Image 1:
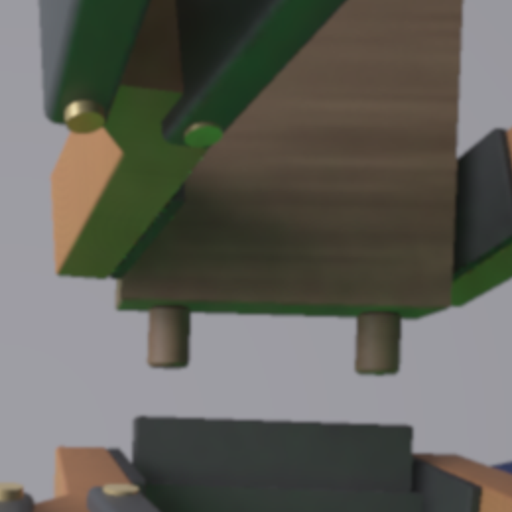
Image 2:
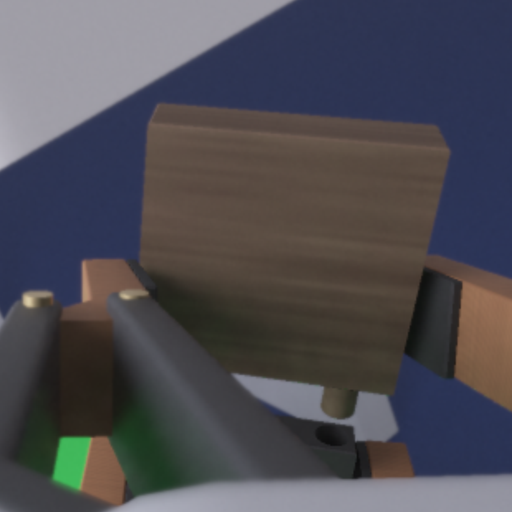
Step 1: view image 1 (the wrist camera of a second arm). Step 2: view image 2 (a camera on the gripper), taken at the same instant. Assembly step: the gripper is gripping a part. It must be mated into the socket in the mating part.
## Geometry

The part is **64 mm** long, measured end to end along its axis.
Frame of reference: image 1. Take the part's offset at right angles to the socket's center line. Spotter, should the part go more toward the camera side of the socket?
No

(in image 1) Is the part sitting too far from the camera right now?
No

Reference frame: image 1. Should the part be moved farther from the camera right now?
Yes
